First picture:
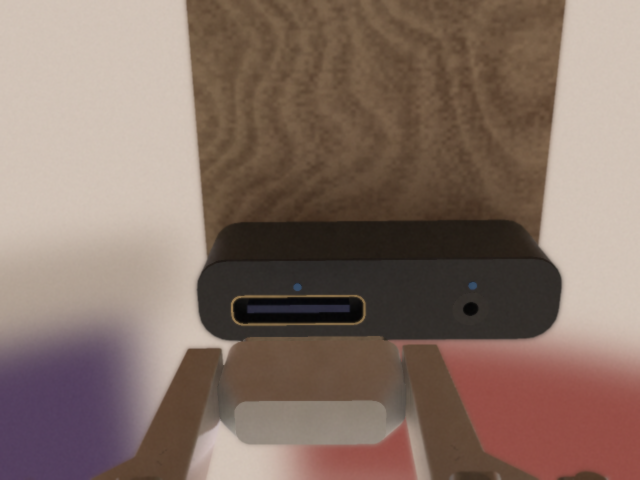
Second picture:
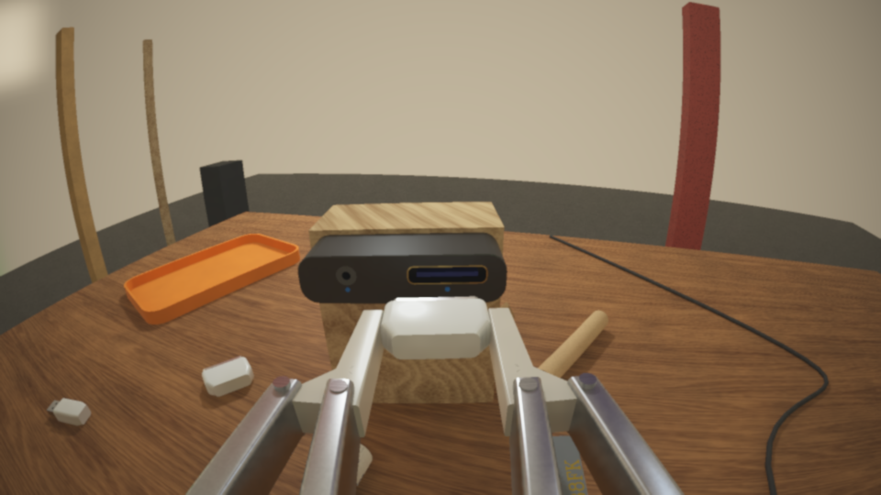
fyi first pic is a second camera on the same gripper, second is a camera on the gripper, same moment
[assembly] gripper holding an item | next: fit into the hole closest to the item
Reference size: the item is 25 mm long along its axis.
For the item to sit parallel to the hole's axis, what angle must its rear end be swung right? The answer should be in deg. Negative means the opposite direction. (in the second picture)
-1

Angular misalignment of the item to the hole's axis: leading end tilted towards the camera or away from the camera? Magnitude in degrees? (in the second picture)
0 deg

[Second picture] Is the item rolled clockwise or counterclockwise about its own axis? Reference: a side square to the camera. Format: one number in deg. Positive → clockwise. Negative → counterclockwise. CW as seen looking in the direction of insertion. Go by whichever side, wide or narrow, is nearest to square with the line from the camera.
-1

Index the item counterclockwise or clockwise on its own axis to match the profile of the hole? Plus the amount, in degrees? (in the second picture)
0 deg

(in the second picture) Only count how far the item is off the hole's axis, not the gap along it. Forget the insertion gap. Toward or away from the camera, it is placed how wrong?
Too far away from the camera

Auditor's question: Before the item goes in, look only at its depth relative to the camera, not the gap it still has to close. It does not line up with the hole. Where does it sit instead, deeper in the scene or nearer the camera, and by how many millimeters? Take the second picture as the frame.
Deeper in the scene, 2 mm

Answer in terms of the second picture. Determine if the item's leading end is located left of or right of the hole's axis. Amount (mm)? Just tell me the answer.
Left, 5 mm

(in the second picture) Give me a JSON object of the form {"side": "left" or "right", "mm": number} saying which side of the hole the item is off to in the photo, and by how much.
{"side": "left", "mm": 5}
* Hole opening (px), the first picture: (298, 310)
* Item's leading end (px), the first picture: (314, 349)
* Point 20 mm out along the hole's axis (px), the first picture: (294, 352)
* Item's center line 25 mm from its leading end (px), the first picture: (310, 421)
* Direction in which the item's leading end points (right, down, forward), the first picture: [0.02, -0.35, 0.94]
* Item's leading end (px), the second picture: (435, 305)
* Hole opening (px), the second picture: (447, 275)
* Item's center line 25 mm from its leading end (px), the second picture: (436, 345)
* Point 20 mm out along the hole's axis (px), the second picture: (448, 298)
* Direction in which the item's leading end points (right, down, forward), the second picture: [-0.01, -0.36, 0.93]
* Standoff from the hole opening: 22 mm
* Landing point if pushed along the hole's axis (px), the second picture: (436, 279)
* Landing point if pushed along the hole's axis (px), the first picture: (316, 303)
